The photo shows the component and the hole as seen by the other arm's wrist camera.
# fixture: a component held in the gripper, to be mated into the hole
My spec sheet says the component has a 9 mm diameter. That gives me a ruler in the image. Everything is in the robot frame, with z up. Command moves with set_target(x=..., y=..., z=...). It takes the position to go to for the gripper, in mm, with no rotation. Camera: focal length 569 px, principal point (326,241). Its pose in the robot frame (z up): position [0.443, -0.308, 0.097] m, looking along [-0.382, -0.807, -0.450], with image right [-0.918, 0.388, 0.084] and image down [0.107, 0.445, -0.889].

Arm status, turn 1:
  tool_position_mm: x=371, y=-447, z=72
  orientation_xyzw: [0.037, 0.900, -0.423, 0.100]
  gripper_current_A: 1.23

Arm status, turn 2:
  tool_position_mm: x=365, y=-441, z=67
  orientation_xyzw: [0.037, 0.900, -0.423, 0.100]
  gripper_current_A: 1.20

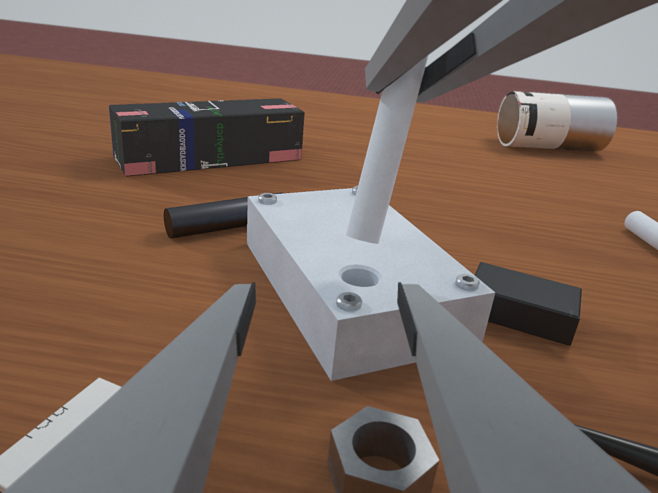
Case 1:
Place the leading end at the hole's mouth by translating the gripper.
set_target(x=364, y=-442, z=55)
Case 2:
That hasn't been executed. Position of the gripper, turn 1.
x=371, y=-447, z=72
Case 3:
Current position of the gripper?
x=365, y=-441, z=67
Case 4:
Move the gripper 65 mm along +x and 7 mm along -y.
set_target(x=430, y=-448, z=67)
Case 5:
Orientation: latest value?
[0.037, 0.900, -0.423, 0.100]
